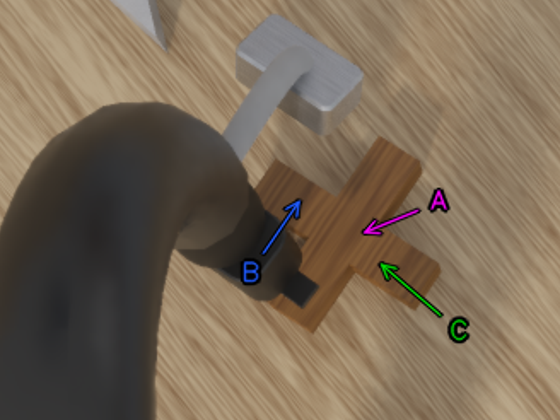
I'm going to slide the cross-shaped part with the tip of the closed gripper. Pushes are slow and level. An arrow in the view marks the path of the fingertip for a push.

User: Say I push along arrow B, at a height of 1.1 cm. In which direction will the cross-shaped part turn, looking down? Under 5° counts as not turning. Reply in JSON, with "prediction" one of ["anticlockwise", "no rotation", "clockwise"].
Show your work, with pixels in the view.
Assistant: The push goes from (263, 253) to (298, 201).
In the view, it goes mostly up.
The center of mass is at (345, 235).
The push's line passes left of the center of mass.
Pushing up, left of the center of mass, turns it clockwise.
Answer: {"prediction": "clockwise"}
